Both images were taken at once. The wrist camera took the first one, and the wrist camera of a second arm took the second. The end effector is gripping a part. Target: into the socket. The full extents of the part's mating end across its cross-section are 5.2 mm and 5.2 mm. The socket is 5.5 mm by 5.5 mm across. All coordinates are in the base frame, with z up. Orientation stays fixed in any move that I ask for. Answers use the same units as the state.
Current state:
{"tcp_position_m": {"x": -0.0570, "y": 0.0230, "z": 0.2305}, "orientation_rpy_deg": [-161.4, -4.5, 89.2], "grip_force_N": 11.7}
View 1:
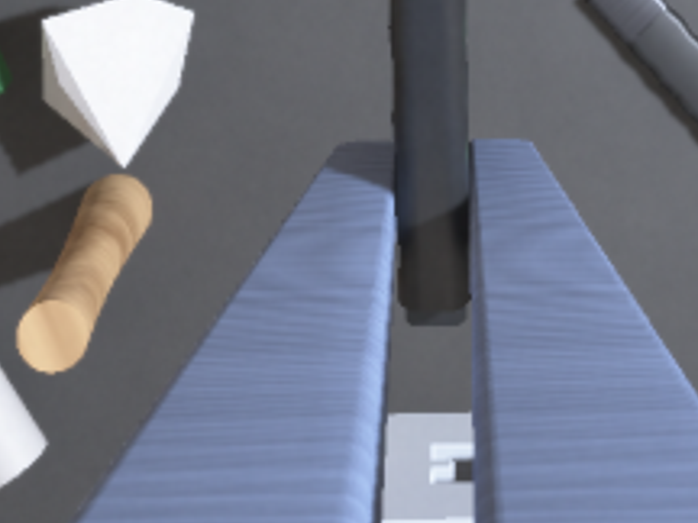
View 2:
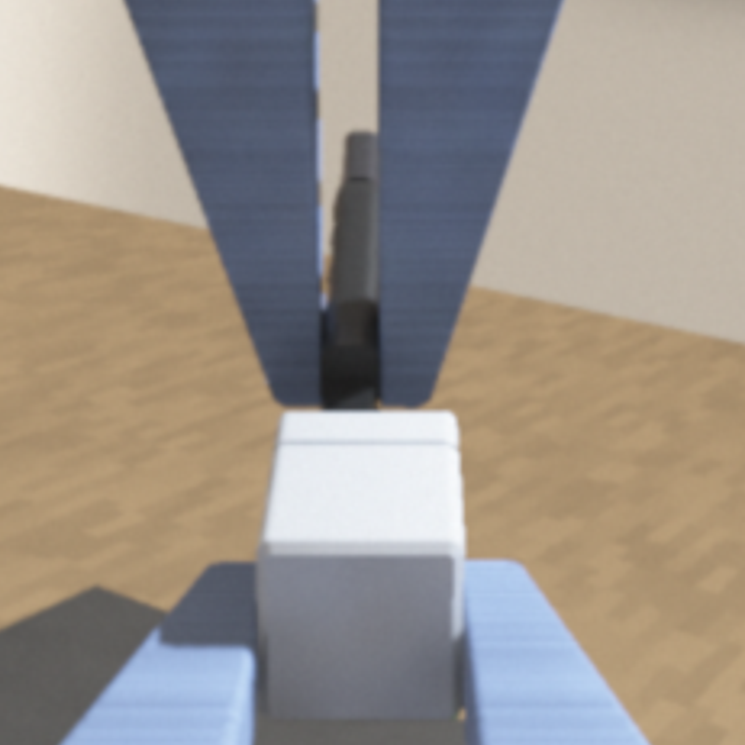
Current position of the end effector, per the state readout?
{"x": -0.0570, "y": 0.0230, "z": 0.2305}
